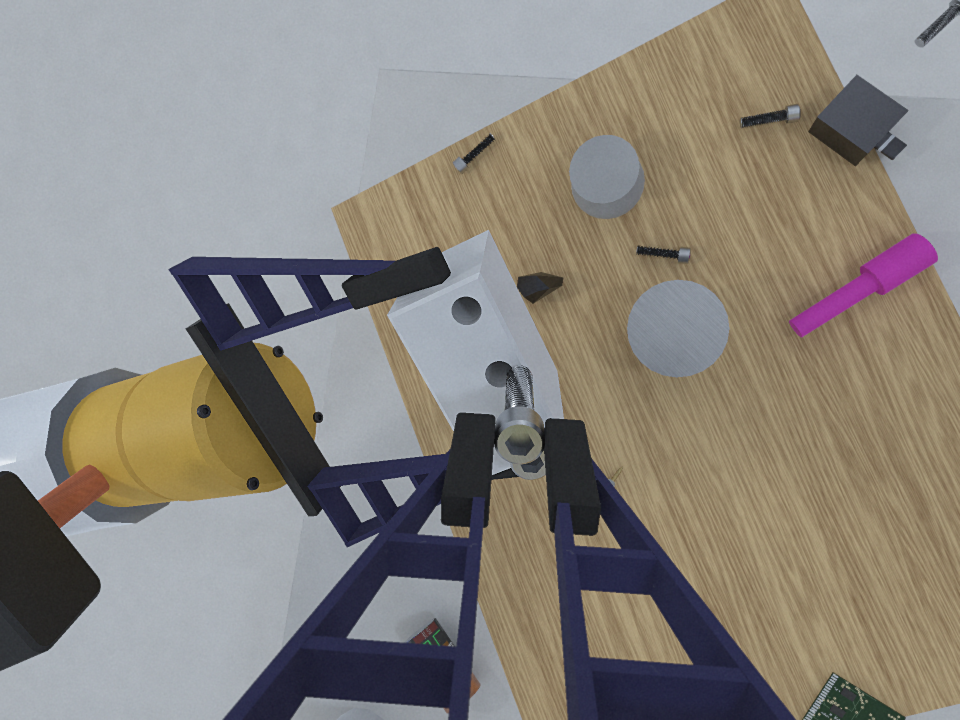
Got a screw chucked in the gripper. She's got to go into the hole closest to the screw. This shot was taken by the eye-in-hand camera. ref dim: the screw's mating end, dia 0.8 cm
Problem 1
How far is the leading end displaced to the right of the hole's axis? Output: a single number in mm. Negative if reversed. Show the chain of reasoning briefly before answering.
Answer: Leading end at [519, 376], hole at [499, 374]
Gap along the axis ≈ 1.0 mm
Pushed straight in, it lands at [519, 375]
Its miss has a component of 19.8 px to the right
Scale that way ≈ 3.35 px/mm
Offset = 19.8 / 3.35 = 5.9 mm
Final answer: 5.9

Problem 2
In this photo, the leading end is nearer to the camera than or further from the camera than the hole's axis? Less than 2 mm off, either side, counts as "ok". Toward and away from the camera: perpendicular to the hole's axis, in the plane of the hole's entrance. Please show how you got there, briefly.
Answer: Leading end at [519, 376], hole at [499, 374]
Gap along the axis ≈ 1.0 mm
Pushed straight in, it lands at [519, 375]
Its miss has a component of 0.4 px further from the camera
Scale that way ≈ 3.05 px/mm
Offset = 0.4 / 3.05 = 0.1 mm
Final answer: ok

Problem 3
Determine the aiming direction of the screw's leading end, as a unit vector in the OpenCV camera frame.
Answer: [0.05, -0.39, 0.92]
